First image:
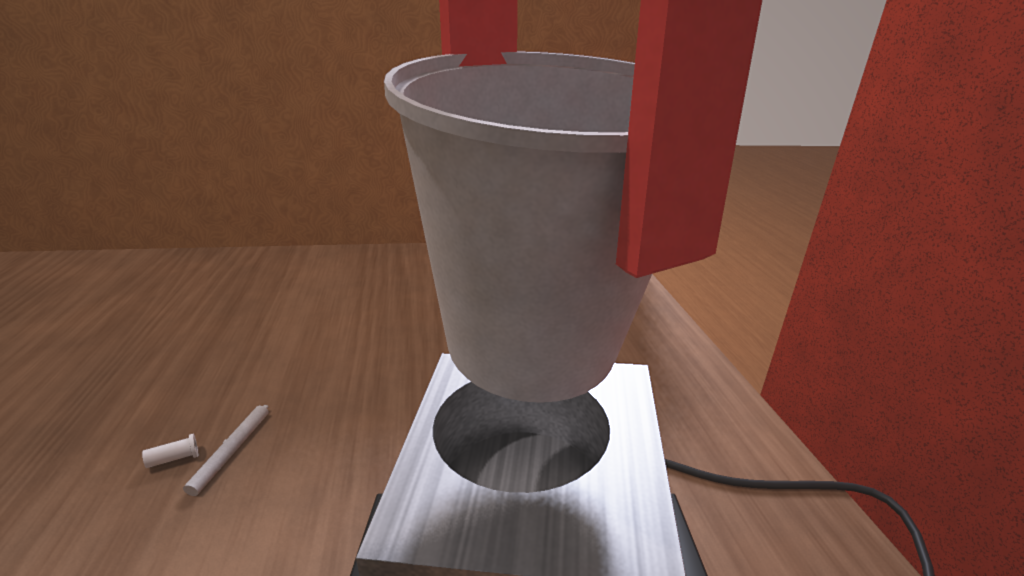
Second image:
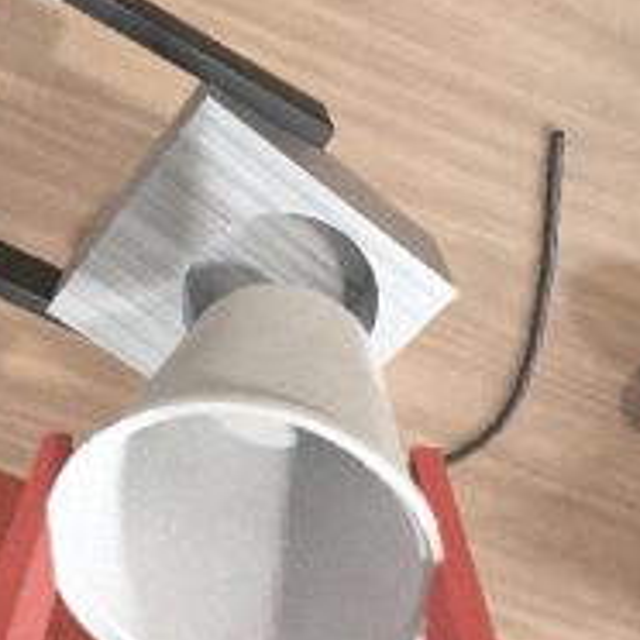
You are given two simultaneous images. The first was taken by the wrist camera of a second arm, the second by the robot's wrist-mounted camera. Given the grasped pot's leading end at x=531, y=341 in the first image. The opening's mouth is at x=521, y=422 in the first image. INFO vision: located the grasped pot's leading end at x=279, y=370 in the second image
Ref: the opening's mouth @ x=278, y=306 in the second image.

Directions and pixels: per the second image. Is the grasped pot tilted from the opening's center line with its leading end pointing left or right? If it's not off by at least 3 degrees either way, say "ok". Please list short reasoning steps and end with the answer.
Leading end at x=279, y=370
30 mm back along its center line: x=257, y=475
If it were straight, that would be at x=283, y=477
The difference has a component of 26.7 px left
At about 6.94 px/mm, that's 26.7 / 6.94 = 3.8 mm
Its back end leans asin(3.8 / 30) = 7° that way, so its leading end points right
So: right
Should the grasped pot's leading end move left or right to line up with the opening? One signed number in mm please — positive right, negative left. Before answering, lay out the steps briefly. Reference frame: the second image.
Leading end at x=279, y=370, opening at x=278, y=306
Gap along the axis ≈ 19.9 mm
Pushed straight in, it lands at x=277, y=317
Its miss has a component of 2.0 px left
Scale that way ≈ 5.2 px/mm
Offset = 2.0 / 5.2 = 0.4 mm
So: 0.4
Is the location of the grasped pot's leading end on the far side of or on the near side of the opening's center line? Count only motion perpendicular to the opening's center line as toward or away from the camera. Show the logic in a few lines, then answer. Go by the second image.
The second image: leading end at x=279, y=370, opening at x=278, y=306
The first image: leading end at x=531, y=341, opening at x=521, y=422
Let g be the gap along the axis, d the offset away from the second image's camera, and s the offset to the right in the second image
s ≈ -0.4 mm
In the second image it looks 11.2 mm out along the axis: 0.45 g + 0.89 d = 11.2
In the first image it looks 15.8 mm out along the axis: 0.75 g + 0.38 d + 0.54 s = 15.8
Solving: g = 20.1 mm, d = 2.4 mm
So: far side
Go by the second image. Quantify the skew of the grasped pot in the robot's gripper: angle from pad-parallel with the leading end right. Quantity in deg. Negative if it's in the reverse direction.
7
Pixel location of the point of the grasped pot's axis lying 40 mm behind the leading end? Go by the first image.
x=550, y=146
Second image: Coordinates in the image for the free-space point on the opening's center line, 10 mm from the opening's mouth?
x=279, y=330
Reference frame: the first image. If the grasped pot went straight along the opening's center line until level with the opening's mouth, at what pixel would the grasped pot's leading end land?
x=531, y=419
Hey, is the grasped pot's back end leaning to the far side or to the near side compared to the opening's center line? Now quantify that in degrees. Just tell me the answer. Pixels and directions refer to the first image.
near side, 6 degrees
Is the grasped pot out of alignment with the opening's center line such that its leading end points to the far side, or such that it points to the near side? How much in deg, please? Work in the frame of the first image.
far side, 6 degrees
